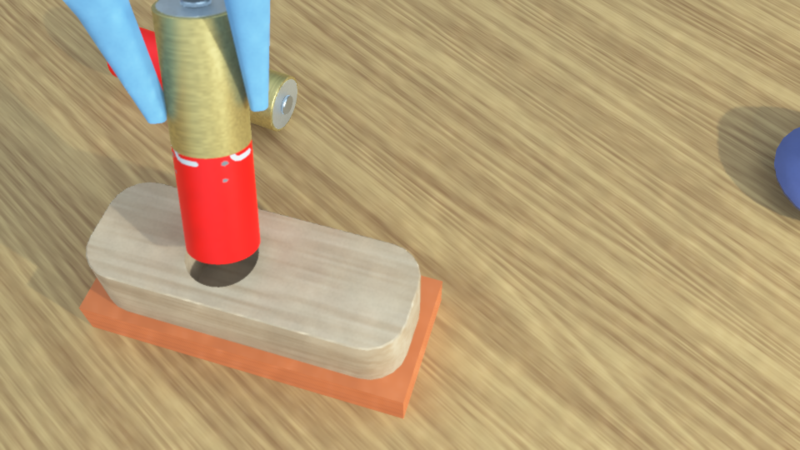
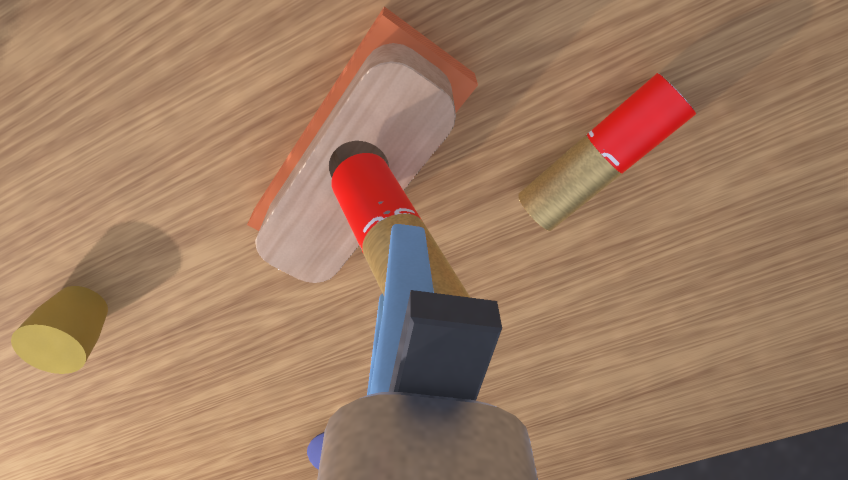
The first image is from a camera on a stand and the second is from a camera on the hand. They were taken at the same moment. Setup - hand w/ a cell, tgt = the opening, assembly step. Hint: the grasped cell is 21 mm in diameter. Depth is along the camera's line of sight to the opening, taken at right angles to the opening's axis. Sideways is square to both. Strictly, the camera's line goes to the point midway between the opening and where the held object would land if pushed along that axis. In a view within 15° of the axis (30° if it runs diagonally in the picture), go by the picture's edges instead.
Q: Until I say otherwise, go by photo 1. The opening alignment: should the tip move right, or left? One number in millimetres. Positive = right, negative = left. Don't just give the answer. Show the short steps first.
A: Tip at (223, 244), opening at (221, 254)
Gap along the axis ≈ 4.2 mm
Pushed straight in, it lands at (226, 251)
Its miss has a component of 5.1 px right
Scale that way ≈ 3.52 px/mm
Offset = 5.1 / 3.52 = 1.4 mm
Answer: -1.4

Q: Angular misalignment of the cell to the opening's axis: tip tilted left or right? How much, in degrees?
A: 11 degrees left

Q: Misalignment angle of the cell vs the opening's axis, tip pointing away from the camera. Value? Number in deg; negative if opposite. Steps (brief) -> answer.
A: If it were straight, the cell would be seen about 34° from end-on
It's seen about 56° from end-on
Its tail end leans 56 - 34 = 22° away from the camera, so its tip points towards the camera
Answer: -22

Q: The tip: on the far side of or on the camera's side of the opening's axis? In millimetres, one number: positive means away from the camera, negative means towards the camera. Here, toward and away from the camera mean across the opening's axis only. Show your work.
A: Photo 1: tip at (223, 244), opening at (221, 254)
Photo 2: tip at (360, 177), opening at (359, 168)
Let g be the gap along the axis, d the offset away from photo 1's camera, and s the offset to the right in photo 1
s ≈ 1.5 mm
In photo 1 it looks 2.7 mm out along the axis: 0.54 g + 0.84 d = 2.7
In photo 2 it looks 3.1 mm out along the axis: 0.47 g - 0.26 d + 0.84 s = 3.1
Solving: g = 4.2 mm, d = 0.5 mm
Answer: 0.5

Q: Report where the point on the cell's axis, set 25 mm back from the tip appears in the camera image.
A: (214, 167)

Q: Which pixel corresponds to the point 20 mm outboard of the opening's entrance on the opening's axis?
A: (207, 216)

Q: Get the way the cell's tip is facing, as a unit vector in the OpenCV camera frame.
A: [-0.02, 0.84, 0.54]

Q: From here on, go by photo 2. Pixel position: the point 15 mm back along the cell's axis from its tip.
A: (374, 203)

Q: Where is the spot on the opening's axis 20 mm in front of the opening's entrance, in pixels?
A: (354, 197)

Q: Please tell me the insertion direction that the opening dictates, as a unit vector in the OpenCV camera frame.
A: [0.00, -0.57, 0.82]

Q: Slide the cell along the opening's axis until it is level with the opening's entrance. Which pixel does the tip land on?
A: (361, 172)
